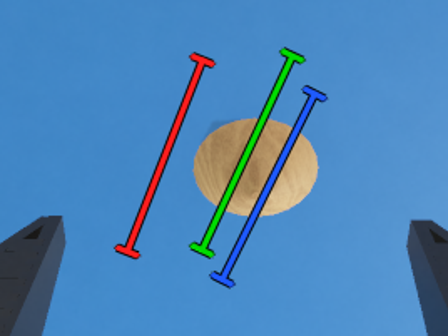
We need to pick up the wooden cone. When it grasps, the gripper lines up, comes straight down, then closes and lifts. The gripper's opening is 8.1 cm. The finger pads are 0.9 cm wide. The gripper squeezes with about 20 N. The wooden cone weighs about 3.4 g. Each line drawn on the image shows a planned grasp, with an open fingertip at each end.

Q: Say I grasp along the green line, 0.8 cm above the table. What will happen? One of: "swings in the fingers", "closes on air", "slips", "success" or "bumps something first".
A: slips
